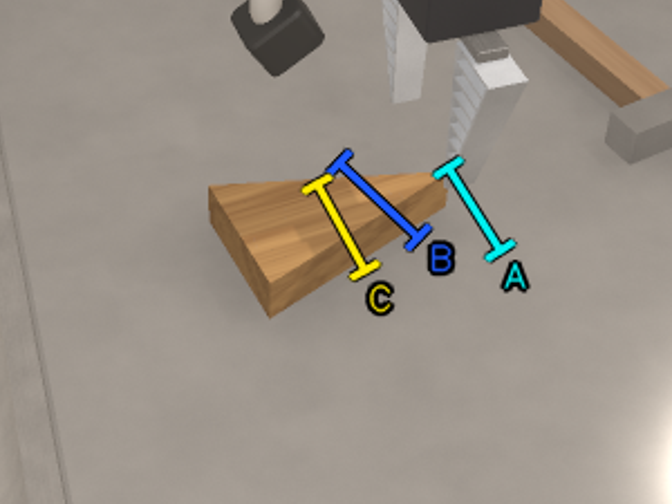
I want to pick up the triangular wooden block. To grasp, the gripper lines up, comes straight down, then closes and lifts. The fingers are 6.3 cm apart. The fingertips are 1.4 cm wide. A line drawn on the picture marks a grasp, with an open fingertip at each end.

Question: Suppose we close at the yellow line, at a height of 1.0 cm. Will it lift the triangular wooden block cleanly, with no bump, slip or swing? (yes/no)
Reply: yes
